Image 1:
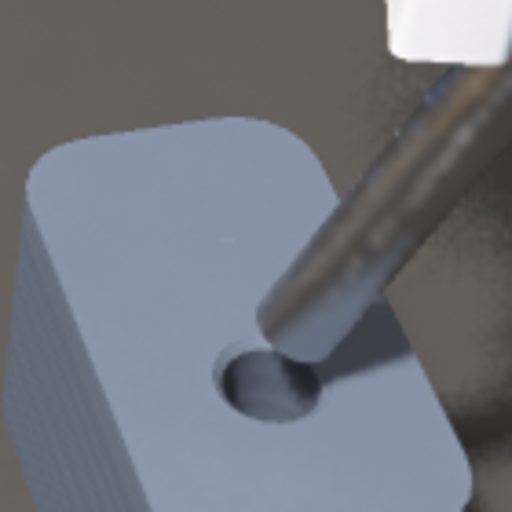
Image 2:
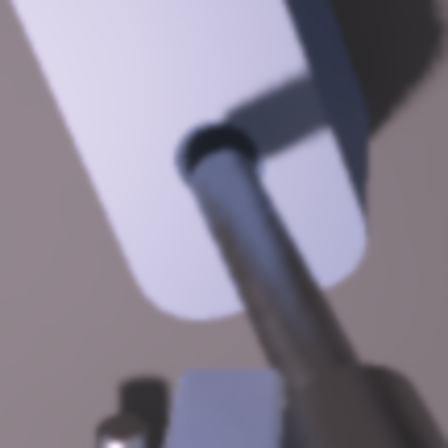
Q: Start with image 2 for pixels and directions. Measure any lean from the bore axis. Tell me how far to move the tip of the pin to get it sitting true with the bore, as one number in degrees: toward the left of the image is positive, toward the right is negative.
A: -20°

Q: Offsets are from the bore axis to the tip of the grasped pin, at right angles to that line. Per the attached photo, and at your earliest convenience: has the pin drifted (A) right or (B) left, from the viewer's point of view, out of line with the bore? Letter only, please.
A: A

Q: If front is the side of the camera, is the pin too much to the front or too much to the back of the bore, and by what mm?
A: Too much to the front, 0.9 mm.
